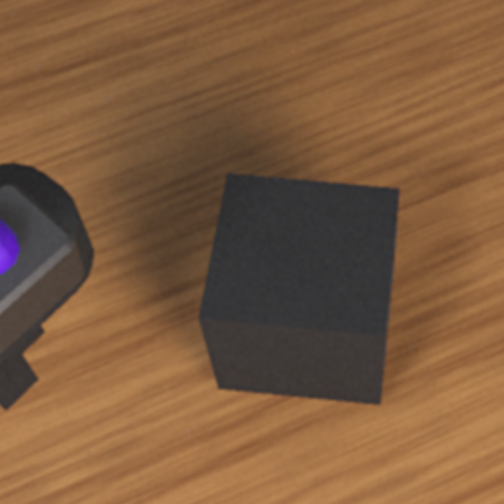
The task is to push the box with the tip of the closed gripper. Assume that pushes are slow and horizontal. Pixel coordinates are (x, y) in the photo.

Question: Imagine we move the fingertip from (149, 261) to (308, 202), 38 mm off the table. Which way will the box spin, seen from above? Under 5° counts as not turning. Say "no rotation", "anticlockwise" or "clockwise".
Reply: clockwise
